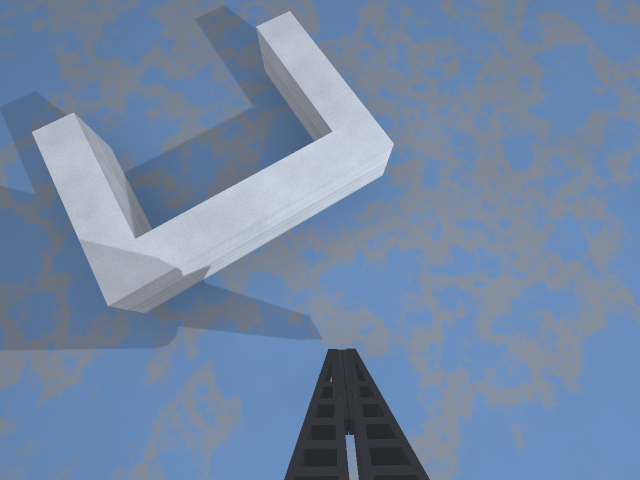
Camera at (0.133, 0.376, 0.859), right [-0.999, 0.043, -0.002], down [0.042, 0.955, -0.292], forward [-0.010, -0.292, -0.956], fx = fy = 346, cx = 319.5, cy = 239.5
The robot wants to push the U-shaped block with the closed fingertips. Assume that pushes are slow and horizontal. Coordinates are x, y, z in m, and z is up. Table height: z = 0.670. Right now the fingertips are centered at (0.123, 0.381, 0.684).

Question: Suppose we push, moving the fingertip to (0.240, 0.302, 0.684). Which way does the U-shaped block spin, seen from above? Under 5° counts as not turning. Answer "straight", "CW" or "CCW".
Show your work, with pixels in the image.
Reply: The push goes from (341, 356) to (117, 211).
In the image, it goes mostly left.
The center of mass is at (232, 174).
The push's line passes below the center of mass.
Pushing left, below the center of mass, turns it clockwise.
Answer: CW
